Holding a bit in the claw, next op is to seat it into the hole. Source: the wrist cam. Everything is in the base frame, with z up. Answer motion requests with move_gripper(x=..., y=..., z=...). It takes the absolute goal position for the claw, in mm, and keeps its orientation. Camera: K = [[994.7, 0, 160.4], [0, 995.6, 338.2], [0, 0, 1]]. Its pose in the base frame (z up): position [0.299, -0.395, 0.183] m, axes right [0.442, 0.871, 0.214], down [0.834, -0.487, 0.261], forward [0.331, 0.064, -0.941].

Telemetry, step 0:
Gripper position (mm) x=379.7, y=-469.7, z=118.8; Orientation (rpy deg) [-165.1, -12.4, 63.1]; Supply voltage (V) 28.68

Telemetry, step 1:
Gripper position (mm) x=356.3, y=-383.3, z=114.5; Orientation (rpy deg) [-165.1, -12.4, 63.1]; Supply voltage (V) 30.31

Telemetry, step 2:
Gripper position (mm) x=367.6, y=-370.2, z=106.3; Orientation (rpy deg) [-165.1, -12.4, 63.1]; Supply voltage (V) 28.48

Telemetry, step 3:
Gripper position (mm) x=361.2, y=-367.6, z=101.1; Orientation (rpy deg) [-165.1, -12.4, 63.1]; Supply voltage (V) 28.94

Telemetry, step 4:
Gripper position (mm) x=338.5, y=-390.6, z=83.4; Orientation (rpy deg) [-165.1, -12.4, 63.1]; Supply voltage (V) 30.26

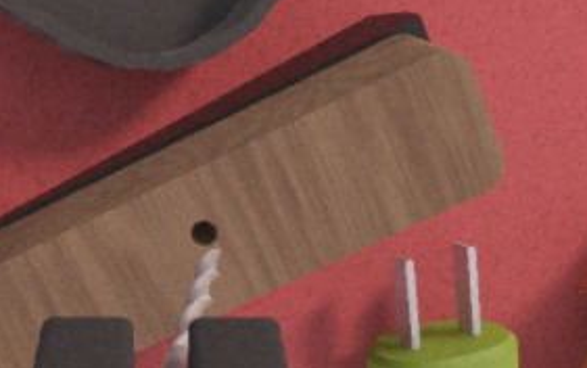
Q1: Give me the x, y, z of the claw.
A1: x=338.5, y=-390.6, z=83.4
